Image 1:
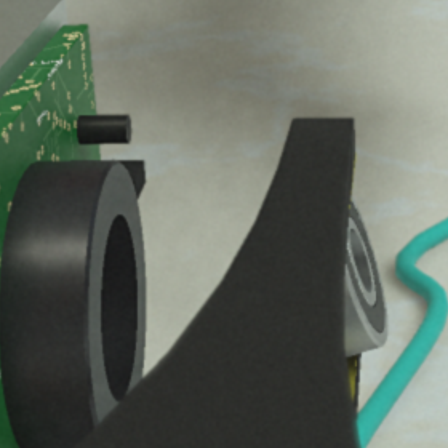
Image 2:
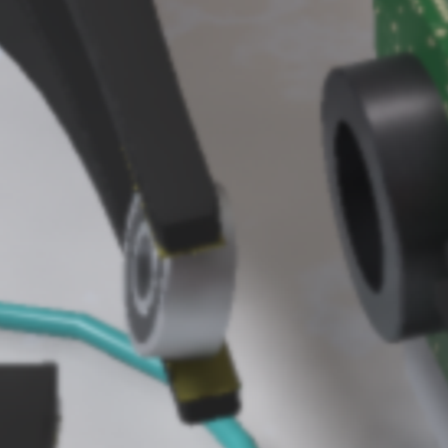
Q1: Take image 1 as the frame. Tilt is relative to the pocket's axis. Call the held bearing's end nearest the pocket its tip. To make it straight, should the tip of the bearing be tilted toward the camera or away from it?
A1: The tip should be tilted 9.8° toward the camera.
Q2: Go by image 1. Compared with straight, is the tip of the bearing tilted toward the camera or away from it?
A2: The tip is tilted 9.8° away from the camera.
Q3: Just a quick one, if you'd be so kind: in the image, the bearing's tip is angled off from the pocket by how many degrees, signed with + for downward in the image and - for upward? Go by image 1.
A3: +14.7°
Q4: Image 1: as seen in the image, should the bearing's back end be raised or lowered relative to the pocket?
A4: it should be lowered.
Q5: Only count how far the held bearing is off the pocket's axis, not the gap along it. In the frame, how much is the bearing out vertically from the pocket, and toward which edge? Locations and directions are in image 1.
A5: 2.6 mm, toward the top edge
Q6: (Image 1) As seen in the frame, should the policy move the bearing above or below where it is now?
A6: Below
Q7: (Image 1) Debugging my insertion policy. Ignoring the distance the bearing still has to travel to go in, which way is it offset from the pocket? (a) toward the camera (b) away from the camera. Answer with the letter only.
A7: b
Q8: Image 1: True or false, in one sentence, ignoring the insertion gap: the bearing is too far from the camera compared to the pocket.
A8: True, it is too far from the camera.
